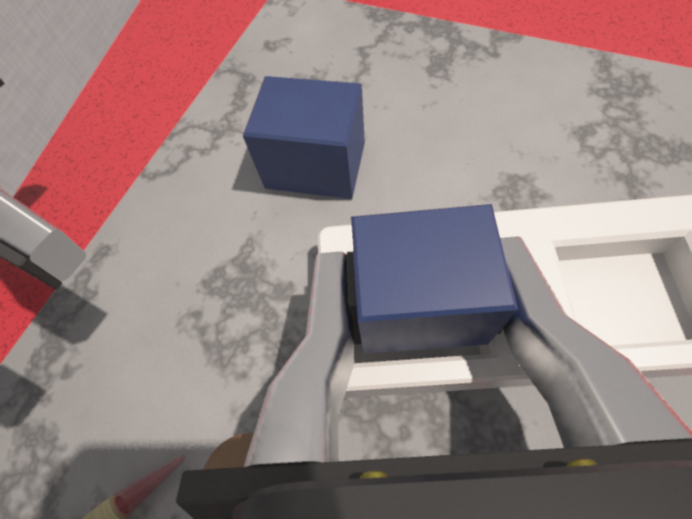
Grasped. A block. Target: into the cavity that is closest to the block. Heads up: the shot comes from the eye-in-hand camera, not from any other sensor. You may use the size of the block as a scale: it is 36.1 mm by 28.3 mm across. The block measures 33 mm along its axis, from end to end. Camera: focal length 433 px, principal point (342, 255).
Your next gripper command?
It's lined up and straight, so push it straight in.
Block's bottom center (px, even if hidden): (418, 304)
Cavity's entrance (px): (414, 304)
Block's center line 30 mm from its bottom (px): (427, 263)
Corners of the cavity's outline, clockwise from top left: (346, 262), (471, 251), (492, 352), (352, 362)
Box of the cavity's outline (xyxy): [346, 251, 492, 362]
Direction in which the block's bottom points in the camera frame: [0.09, 0.44, 0.90]
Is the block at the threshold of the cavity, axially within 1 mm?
Yes
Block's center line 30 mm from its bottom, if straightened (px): (428, 263)
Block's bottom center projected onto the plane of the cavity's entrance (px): (418, 304)
